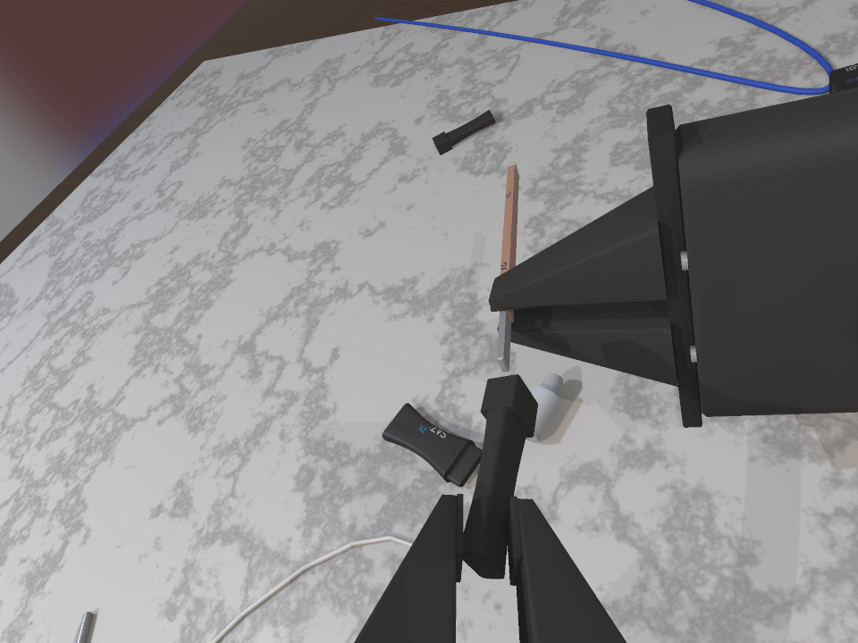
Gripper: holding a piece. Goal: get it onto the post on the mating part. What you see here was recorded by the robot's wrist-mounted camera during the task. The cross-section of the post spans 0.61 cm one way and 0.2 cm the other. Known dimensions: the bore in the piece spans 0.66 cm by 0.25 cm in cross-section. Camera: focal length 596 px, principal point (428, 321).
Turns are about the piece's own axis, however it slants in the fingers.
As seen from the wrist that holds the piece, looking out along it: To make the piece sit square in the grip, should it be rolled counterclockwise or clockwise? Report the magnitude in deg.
Clockwise, 31 degrees
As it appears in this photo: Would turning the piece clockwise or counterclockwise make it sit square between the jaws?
Clockwise
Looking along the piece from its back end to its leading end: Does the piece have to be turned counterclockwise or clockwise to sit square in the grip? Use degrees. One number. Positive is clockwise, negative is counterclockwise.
31
